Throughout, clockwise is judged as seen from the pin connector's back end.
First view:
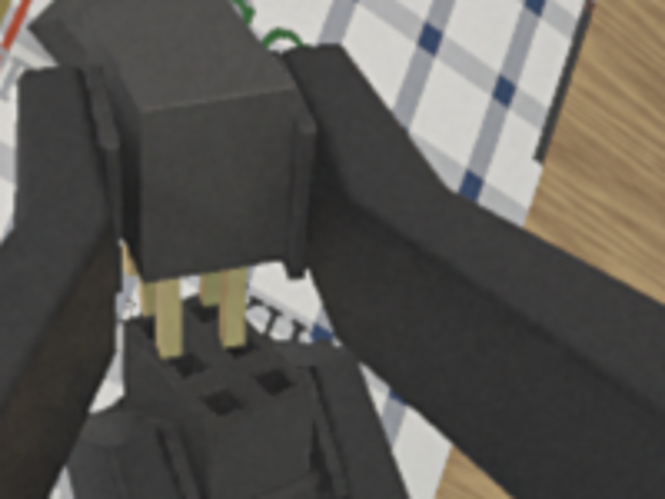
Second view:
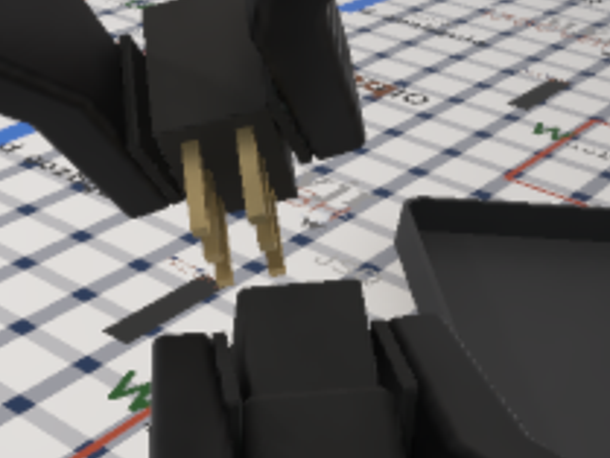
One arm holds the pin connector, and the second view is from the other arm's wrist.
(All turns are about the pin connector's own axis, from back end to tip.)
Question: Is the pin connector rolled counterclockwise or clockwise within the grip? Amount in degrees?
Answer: counterclockwise, 7.7 degrees
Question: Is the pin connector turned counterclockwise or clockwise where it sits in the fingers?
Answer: counterclockwise
